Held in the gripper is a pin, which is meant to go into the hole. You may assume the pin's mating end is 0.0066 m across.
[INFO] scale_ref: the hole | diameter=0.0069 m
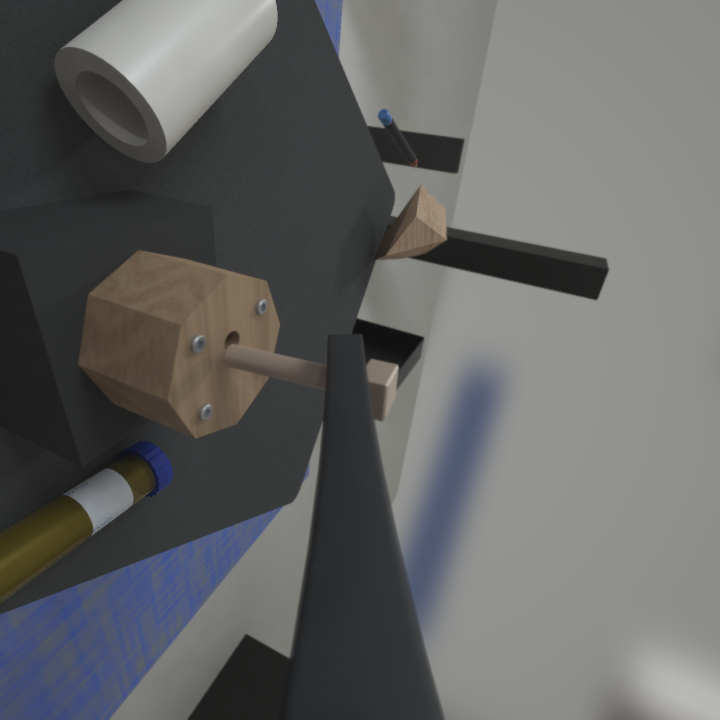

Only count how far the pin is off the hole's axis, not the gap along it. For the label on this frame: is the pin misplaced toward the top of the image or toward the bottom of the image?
Bottom
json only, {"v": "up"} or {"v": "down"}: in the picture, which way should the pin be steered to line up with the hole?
{"v": "up"}
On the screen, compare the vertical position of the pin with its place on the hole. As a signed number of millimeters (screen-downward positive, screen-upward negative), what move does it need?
-3.8 mm
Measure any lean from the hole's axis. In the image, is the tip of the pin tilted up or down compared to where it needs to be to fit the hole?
down
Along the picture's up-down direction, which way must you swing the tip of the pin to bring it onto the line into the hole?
Upward
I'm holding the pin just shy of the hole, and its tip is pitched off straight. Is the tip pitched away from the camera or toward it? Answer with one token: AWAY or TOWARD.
TOWARD
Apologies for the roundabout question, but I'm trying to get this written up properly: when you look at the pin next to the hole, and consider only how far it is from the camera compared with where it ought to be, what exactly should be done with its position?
Move it farther from the camera
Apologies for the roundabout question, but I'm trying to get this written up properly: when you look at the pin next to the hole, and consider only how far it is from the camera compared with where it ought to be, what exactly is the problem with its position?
It's too close to the camera
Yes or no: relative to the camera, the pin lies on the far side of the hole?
No
